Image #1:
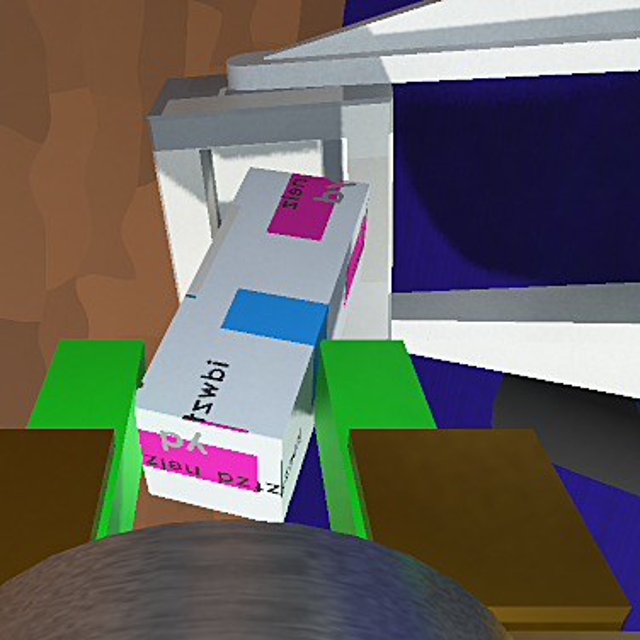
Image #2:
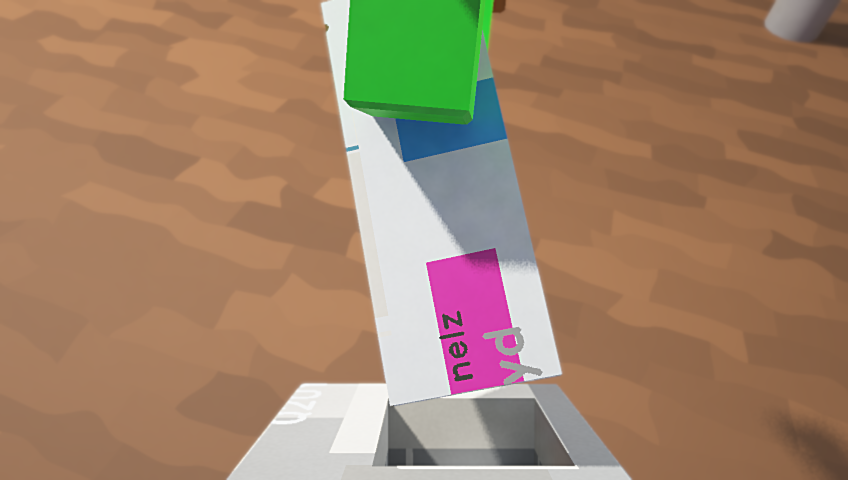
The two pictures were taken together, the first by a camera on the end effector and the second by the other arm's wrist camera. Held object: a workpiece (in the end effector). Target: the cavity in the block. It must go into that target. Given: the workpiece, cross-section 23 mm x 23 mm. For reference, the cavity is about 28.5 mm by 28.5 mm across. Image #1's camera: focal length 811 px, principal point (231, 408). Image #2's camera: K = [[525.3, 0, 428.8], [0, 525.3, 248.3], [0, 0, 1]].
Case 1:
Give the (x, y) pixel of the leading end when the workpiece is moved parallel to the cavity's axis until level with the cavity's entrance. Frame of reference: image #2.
(477, 444)
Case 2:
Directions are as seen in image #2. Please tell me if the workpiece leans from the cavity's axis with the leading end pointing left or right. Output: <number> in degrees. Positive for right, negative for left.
+12
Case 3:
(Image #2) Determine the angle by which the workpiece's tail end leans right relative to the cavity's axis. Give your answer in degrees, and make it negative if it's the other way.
-12
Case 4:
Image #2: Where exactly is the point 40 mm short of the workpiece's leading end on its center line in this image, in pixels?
(428, 139)
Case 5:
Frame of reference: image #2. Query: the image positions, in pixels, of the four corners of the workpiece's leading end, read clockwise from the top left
(390, 407), (416, 388), (546, 364), (562, 375)
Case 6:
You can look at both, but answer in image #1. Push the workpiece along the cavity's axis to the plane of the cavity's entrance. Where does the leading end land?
(309, 203)
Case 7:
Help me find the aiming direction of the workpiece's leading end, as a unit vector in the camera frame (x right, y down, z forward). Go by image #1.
[0.30, -0.75, 0.59]
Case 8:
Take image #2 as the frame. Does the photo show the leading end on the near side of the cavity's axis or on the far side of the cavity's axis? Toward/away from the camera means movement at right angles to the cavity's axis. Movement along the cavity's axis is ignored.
near side
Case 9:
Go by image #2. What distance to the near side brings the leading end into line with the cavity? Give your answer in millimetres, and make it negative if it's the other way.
-7.0
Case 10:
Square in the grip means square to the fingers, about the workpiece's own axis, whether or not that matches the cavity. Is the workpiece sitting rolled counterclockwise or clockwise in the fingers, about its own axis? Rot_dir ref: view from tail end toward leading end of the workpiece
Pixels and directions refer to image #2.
counterclockwise
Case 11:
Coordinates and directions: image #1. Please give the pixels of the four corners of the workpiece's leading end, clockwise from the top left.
(250, 166), (370, 183), (360, 278), (253, 260)
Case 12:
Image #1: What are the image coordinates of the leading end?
(307, 224)
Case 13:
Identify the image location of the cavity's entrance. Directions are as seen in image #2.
(466, 426)
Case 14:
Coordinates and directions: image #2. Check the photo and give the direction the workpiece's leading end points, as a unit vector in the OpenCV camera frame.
[0.19, 0.97, -0.18]
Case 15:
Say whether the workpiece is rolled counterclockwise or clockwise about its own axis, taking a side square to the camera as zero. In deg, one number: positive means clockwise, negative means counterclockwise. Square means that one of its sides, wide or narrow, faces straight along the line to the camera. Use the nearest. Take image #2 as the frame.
+3
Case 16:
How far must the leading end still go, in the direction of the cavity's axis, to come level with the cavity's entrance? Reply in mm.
9.6 mm
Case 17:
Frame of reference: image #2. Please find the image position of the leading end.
(478, 383)
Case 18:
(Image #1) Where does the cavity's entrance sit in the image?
(275, 211)
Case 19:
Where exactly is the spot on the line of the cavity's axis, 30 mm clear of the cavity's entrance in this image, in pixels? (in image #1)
(265, 283)
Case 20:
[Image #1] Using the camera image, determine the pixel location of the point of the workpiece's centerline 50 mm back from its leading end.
(231, 415)
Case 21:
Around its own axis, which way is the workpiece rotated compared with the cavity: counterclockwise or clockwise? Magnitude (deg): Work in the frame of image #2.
clockwise, 6°
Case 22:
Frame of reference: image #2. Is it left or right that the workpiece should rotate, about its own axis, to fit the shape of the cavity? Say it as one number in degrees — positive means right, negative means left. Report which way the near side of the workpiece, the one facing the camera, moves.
+6
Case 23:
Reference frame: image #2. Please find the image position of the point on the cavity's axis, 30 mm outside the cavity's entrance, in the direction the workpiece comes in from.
(467, 247)
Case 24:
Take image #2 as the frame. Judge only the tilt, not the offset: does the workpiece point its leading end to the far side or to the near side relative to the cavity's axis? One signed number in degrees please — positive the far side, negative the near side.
-12
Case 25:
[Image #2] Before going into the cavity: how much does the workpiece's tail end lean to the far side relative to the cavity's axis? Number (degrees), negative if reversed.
+12
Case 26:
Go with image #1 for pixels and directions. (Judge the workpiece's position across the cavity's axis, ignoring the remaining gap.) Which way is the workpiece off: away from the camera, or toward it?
toward
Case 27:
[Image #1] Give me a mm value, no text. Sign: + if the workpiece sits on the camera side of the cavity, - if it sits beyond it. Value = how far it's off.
2.4
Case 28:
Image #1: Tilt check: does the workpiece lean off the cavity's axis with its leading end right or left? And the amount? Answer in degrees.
right, 11°
